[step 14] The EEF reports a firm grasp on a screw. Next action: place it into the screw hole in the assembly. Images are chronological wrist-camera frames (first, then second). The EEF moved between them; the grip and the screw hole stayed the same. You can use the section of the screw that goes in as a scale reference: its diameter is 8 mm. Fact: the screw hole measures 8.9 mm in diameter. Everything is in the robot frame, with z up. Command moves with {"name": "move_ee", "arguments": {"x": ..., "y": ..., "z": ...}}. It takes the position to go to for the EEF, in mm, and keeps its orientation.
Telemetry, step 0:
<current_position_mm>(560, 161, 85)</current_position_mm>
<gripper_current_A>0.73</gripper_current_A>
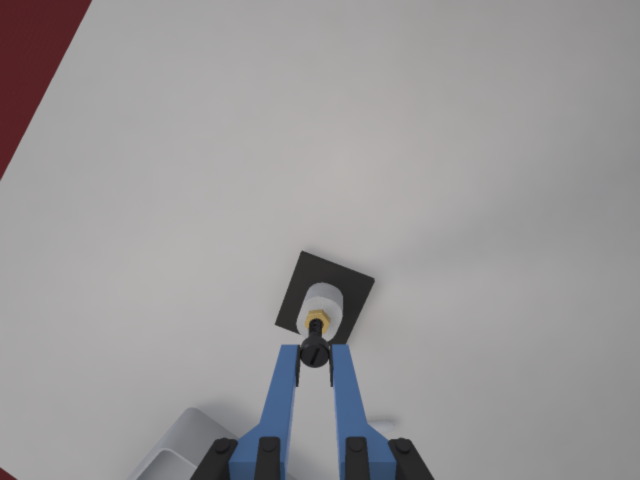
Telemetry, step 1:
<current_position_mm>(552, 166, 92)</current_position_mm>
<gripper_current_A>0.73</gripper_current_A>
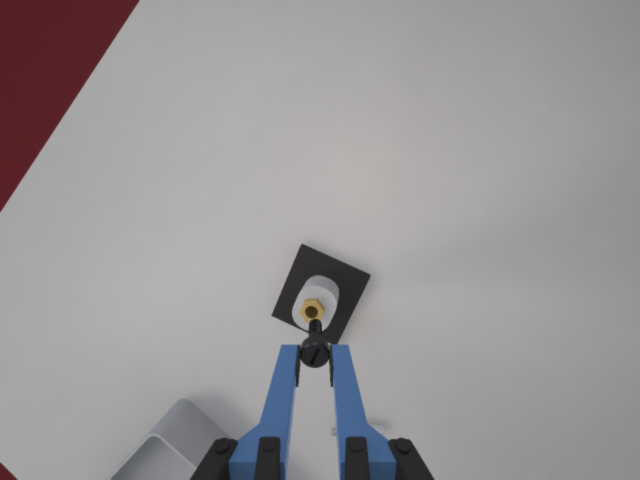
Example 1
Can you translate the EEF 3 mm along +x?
{"name": "move_ee", "arguments": {"x": 555, "y": 166, "z": 92}}
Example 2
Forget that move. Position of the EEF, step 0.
(560, 161, 85)
